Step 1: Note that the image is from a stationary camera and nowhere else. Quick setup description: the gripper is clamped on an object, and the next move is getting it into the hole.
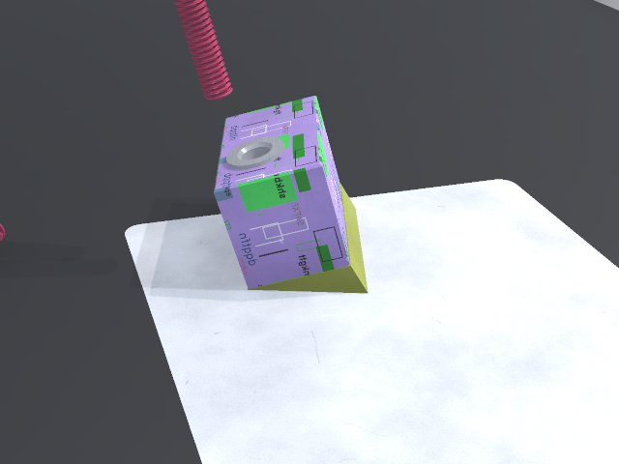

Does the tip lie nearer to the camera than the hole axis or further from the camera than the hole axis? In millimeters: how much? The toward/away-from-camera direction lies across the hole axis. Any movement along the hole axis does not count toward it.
nearer, 0.2 mm
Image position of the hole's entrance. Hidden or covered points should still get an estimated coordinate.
[254, 150]
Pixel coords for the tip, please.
[218, 94]
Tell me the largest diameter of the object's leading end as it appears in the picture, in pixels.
27 px
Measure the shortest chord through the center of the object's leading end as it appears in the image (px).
8 px
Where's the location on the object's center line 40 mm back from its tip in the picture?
[196, 22]
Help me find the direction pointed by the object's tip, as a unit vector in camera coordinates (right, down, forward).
[0.24, 0.85, 0.47]
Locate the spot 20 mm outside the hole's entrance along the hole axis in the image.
[244, 118]
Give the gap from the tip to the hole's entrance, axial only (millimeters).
37.7 mm
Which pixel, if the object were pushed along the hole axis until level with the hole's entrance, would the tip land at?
[239, 156]
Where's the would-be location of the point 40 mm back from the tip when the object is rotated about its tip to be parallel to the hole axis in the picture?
[195, 23]
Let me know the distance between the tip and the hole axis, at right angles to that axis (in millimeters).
9.0 mm
